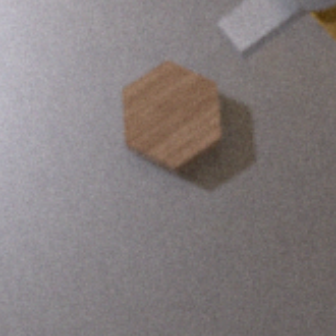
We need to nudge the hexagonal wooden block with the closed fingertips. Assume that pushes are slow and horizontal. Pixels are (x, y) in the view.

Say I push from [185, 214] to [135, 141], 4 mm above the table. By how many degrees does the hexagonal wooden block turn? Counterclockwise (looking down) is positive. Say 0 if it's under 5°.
-44
